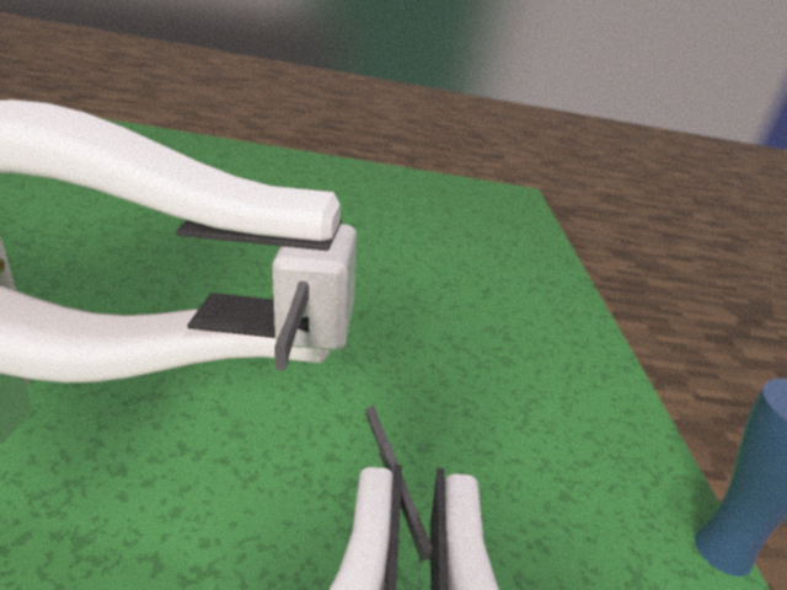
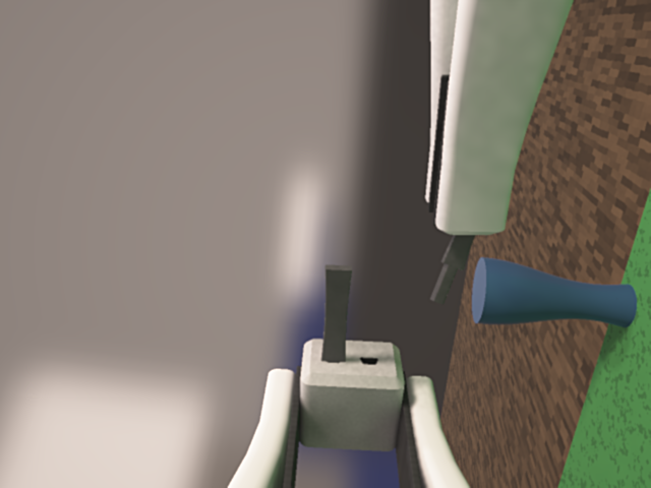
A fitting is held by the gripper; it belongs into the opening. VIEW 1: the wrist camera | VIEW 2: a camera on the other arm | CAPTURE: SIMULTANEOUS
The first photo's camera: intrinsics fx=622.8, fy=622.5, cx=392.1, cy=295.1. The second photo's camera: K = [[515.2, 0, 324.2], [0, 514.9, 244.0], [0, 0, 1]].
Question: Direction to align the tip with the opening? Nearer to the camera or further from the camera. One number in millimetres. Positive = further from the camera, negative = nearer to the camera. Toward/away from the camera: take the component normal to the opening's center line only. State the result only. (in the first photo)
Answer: -16
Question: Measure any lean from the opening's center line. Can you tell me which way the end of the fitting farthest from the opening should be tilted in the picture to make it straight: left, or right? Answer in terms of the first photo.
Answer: Left
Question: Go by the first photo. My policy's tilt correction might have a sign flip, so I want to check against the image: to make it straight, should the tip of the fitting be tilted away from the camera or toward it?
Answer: The tip should be tilted away from the camera.
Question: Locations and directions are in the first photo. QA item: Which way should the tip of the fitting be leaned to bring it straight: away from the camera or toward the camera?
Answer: The tip should be leaned 17.0° away from the camera.
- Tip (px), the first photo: (369, 410)
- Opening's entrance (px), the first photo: (303, 324)
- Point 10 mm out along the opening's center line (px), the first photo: (296, 347)
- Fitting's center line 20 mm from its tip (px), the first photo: (398, 483)
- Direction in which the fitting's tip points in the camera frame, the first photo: [-0.36, -0.74, 0.57]
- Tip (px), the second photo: (437, 302)
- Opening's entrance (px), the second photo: (369, 361)
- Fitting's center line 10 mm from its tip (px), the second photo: (450, 268)
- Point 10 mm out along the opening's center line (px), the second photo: (372, 328)
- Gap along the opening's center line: 7 mm
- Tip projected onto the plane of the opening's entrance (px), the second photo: (433, 324)
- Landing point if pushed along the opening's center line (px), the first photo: (371, 391)
